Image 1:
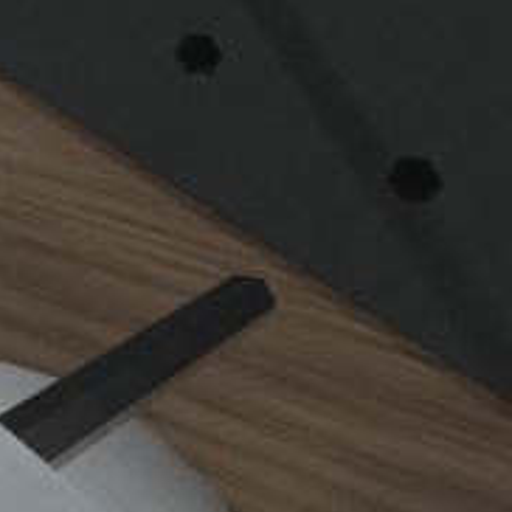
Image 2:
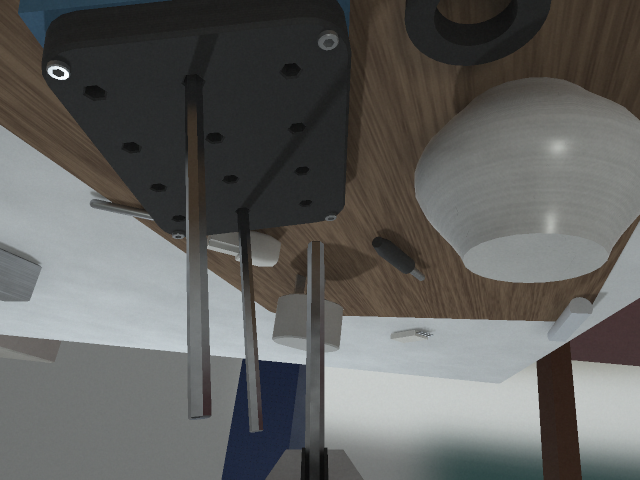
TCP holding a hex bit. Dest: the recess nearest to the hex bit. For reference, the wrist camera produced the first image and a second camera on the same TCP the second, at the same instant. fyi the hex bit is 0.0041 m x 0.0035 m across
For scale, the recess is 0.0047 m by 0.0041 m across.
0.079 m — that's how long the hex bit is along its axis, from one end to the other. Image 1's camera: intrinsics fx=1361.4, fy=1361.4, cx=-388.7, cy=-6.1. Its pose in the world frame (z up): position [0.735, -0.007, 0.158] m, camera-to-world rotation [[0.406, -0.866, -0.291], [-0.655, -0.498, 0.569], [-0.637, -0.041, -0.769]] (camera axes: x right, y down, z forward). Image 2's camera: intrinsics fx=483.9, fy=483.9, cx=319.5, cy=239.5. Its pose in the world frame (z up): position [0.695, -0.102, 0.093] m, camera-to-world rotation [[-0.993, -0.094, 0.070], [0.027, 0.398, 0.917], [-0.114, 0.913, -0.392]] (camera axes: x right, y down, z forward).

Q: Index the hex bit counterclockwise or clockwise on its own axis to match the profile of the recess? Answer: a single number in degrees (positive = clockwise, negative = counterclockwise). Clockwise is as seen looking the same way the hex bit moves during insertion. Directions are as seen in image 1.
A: -2
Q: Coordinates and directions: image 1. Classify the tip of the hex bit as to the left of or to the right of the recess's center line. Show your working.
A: Tip at (250, 298), recess at (411, 181)
Gap along the axis ≈ 34.2 mm
Pushed straight in, it lands at (394, 184)
Its miss has a component of 16.6 px left
Scale that way ≈ 12.24 px/mm
Offset = 16.6 / 12.24 = 1.4 mm
So: left
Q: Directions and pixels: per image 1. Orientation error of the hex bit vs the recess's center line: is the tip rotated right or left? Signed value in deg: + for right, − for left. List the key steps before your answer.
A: Tip at (250, 298)
30 mm back along its center line: (81, 408)
If it were straight, that would be at (56, 452)
The difference has a component of 20.9 px right
At about 16.72 px/mm, that's 20.9 / 16.72 = 1.2 mm
Its rear end leans asin(1.2 / 30) = 2° that way, so its tip points left
So: -2
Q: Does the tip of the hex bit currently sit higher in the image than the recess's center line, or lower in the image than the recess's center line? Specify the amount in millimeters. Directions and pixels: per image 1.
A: lower, 0.6 mm
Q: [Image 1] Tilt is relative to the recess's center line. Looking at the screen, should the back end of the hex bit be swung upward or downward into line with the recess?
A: downward
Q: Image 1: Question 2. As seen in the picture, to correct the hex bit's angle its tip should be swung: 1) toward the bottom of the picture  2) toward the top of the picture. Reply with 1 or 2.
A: 2
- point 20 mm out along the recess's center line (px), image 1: (335, 243)
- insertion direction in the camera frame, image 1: [0.71, -0.16, 0.68]
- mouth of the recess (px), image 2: (297, 128)
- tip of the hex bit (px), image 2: (316, 243)
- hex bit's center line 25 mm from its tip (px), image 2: (315, 344)
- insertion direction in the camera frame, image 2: [-0.12, -0.91, 0.40]
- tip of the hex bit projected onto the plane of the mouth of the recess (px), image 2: (301, 130)
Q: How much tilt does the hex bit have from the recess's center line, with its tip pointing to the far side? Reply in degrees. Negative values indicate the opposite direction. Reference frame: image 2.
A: 0
